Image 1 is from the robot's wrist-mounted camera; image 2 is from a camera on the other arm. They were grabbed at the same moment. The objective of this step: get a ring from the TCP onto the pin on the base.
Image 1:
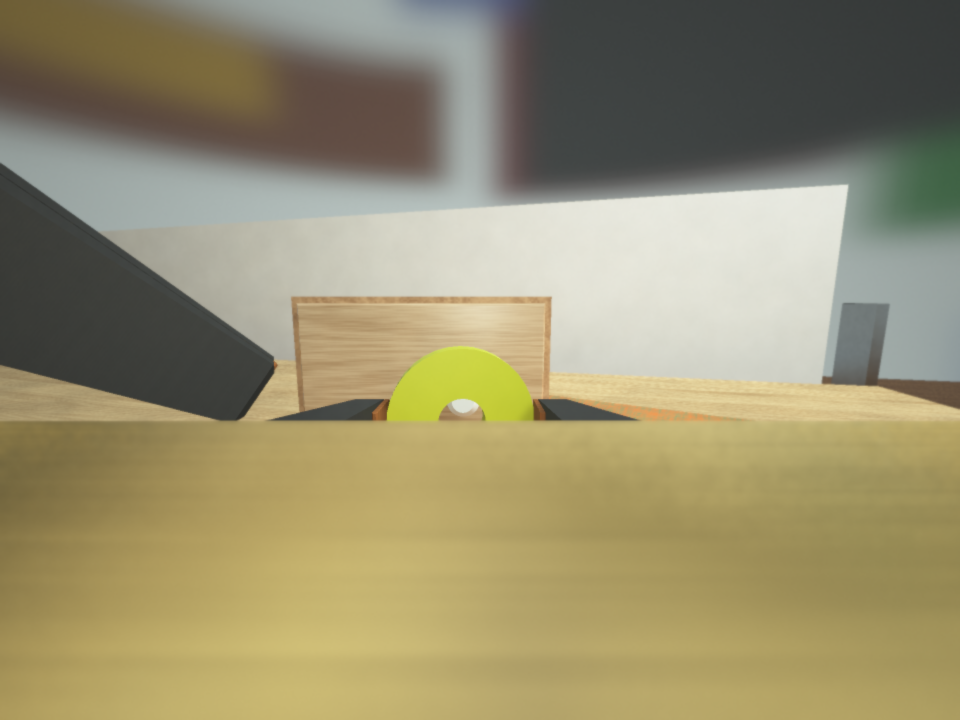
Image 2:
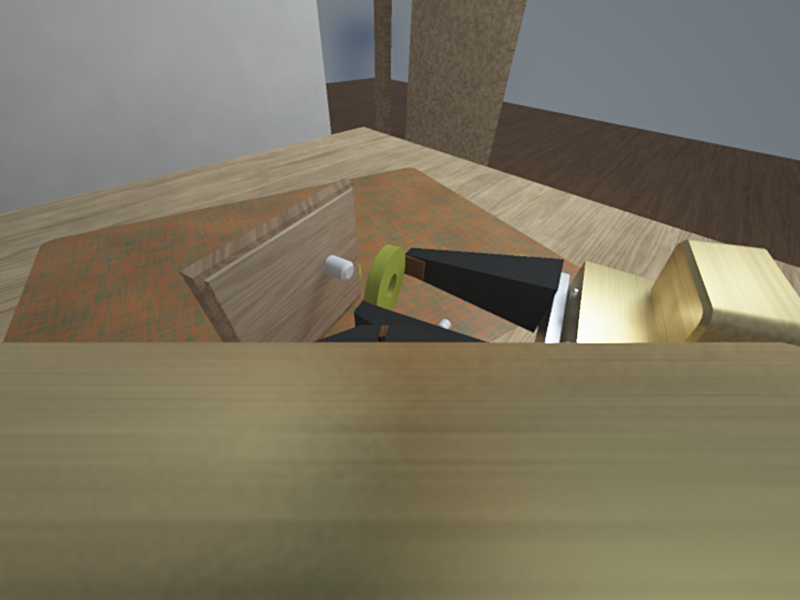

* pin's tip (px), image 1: (462, 402)
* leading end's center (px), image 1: (460, 415)
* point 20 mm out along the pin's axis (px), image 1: (460, 419)
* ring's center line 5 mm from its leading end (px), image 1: (461, 420)
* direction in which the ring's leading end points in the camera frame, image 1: [-0.13, -0.14, 0.98]
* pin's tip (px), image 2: (349, 272)
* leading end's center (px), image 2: (379, 282)
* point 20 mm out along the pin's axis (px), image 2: (379, 284)
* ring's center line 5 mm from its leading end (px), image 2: (388, 284)
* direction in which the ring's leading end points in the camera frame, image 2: [-0.94, -0.27, 0.23]
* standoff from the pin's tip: 20 mm
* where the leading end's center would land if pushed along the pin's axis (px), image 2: (349, 270)
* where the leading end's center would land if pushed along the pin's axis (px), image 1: (463, 398)
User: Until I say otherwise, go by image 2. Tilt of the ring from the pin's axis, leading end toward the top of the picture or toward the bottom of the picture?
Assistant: down
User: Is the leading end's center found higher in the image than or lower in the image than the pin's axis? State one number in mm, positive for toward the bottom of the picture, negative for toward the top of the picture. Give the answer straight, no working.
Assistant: -1
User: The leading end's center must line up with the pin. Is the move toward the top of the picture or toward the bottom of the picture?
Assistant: down
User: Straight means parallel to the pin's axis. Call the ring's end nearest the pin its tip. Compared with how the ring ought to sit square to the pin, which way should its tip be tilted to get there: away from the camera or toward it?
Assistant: Away from the camera
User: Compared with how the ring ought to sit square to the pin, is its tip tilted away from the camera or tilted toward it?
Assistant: Toward it
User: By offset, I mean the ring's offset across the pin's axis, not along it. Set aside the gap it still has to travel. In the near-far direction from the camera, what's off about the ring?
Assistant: It's too near the camera.
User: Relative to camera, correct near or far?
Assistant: Far
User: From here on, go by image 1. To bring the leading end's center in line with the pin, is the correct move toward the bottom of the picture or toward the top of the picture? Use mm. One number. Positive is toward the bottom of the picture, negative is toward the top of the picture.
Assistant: 1
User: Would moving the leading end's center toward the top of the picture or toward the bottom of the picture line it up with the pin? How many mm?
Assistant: 1 mm down
